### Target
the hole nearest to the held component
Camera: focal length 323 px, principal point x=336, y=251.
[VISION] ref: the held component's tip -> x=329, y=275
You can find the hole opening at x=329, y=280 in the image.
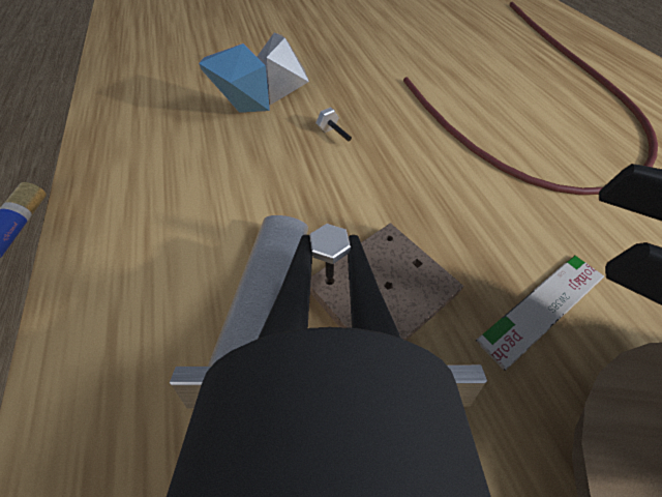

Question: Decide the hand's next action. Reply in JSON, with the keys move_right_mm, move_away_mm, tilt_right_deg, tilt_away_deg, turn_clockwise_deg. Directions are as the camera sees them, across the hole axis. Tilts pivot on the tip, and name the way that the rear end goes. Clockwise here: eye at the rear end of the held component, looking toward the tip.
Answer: {"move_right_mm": 0.0, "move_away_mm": 0.0, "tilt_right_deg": 0, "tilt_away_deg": 0, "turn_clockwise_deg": 0}
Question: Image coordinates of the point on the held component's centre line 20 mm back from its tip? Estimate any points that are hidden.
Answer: x=329, y=254
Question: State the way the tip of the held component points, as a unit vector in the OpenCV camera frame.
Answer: [-0.02, 0.56, 0.83]
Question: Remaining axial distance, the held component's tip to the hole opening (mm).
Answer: 5.9 mm
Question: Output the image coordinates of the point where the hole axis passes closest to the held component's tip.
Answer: x=329, y=275
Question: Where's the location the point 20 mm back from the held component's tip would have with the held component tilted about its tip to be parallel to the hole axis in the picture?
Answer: x=329, y=254
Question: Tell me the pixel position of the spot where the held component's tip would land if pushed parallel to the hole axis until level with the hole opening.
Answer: x=329, y=280
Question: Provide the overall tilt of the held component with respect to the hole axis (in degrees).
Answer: 0.2
